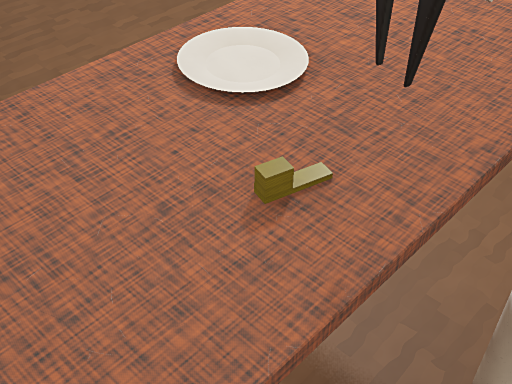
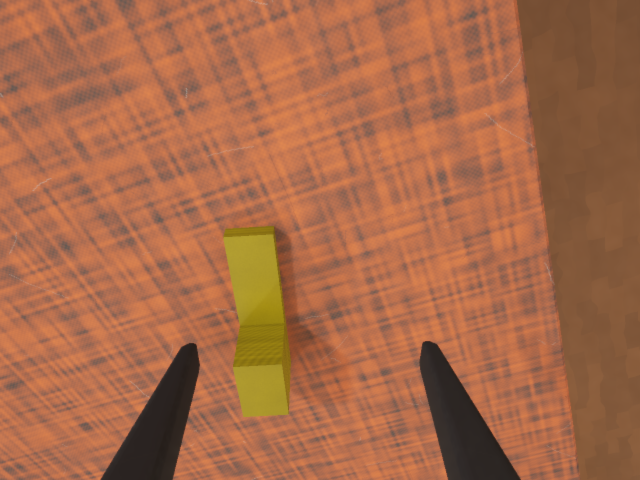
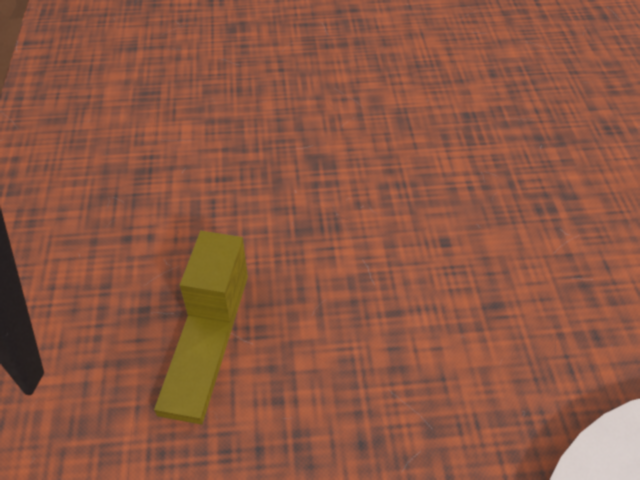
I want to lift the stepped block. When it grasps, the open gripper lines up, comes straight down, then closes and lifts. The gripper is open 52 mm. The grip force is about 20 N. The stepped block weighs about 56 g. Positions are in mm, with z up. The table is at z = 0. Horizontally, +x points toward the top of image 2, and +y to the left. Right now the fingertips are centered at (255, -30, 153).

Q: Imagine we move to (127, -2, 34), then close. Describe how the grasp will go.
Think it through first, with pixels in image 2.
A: Open fingertips: (215, 367) and (307, 366)
Their height above the table: 34 mm
Way in: clear.
The fingers overlap it by 8 mm from their tips.
Width at the pads: 26 mm
Once gripped, the pads press on it head-on.
Weight: about 56 g
Center of mass: (262, 343), 2 mm horizontally from the middle of where it's gripped
The pads can hold that.
Answer: It's held firmly, and lifts cleanly.
